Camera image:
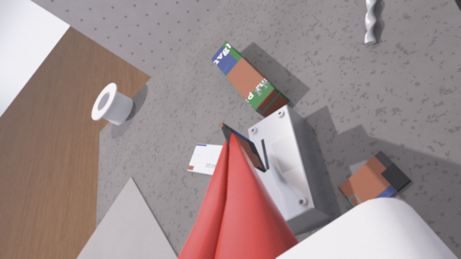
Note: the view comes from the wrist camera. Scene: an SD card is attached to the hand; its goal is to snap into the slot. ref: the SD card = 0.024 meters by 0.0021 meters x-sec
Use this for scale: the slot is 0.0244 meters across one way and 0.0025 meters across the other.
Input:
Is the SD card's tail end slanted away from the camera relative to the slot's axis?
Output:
no

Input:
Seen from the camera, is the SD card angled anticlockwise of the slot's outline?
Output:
Yes

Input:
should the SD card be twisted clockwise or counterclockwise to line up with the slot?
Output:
clockwise

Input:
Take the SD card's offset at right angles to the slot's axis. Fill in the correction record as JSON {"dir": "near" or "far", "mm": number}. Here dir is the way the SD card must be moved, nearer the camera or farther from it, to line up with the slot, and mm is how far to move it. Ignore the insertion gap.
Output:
{"dir": "far", "mm": 5.8}
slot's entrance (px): (265, 154)
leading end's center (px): (259, 157)
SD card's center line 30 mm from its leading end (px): (228, 138)
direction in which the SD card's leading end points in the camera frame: [0.63, 0.41, 0.66]
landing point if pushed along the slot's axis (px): (267, 162)
